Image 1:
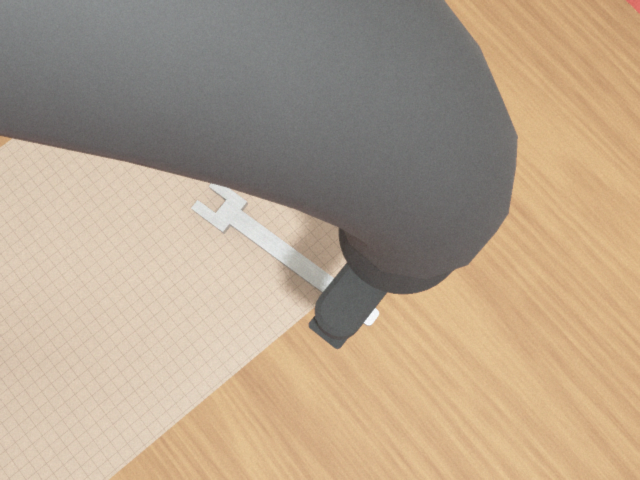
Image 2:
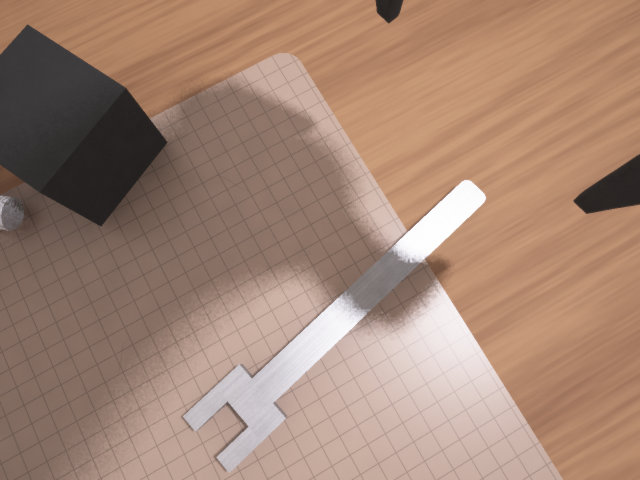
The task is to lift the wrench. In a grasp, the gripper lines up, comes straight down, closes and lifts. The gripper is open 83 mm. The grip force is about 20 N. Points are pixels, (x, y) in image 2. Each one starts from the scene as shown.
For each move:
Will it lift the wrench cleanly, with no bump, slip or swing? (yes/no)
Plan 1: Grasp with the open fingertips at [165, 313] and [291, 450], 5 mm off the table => yes
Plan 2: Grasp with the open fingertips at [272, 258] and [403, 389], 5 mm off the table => yes
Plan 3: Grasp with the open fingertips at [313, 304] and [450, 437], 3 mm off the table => yes
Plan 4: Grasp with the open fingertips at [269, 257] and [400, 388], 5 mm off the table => yes
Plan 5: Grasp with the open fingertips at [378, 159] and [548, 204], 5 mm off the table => no
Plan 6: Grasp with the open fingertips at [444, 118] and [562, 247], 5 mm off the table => no
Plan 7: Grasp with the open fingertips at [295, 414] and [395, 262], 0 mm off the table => no
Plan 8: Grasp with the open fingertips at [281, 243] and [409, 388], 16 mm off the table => no
